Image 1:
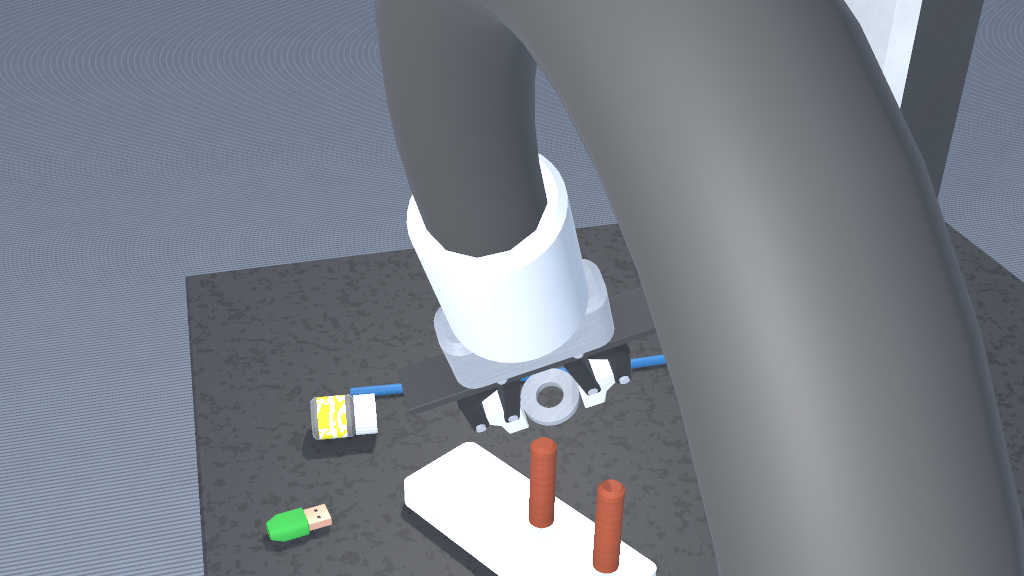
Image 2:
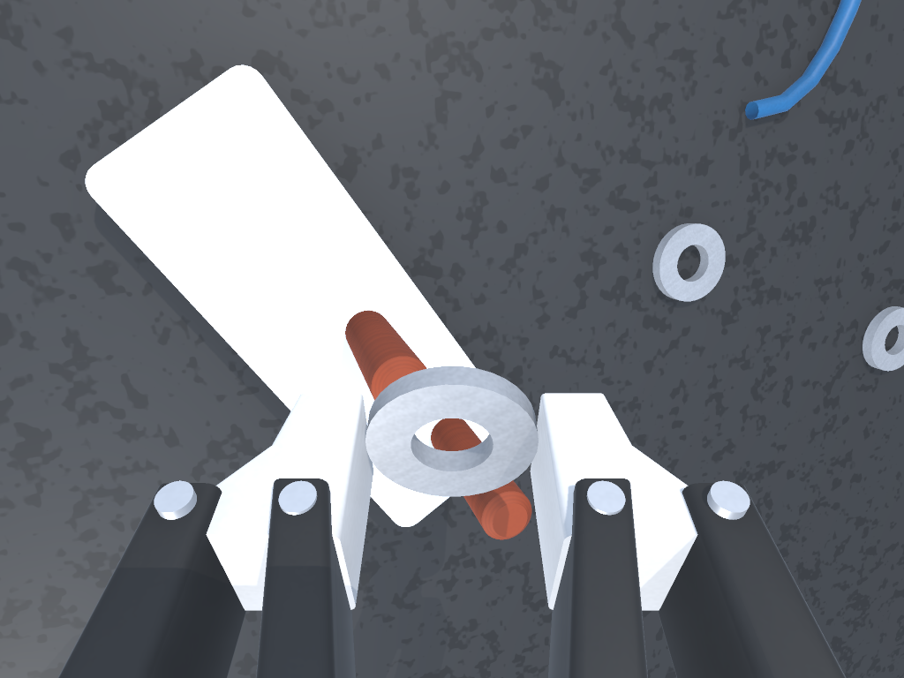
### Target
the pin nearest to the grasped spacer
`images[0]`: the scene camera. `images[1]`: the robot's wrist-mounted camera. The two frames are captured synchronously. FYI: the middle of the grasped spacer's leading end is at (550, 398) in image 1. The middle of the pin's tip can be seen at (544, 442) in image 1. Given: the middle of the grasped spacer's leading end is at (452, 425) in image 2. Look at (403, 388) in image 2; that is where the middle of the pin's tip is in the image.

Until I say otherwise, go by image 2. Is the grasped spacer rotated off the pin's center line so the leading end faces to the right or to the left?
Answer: Right

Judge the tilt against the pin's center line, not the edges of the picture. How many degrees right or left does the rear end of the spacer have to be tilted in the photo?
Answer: 15° right.

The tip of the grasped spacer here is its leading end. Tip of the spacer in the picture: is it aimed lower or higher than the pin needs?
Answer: higher

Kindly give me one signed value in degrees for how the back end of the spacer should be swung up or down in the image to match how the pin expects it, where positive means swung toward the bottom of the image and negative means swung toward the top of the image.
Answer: -25°
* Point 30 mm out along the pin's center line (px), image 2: (443, 451)
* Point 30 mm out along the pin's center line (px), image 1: (545, 392)
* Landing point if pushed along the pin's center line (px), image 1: (549, 439)
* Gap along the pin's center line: 24.6 mm
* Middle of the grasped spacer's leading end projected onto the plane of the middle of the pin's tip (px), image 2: (417, 379)
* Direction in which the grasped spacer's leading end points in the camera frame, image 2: [0.00, -0.64, 0.77]

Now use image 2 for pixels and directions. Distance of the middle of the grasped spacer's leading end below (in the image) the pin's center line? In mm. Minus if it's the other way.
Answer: -1.7

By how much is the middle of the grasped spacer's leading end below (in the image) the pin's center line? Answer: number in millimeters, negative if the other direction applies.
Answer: -1.7
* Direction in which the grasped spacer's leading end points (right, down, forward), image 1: [0.17, 0.50, 0.85]

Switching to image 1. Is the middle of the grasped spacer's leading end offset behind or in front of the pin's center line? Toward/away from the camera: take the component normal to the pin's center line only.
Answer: Behind

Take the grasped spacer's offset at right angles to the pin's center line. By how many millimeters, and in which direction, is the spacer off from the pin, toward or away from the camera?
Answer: 2.3 mm away from the camera
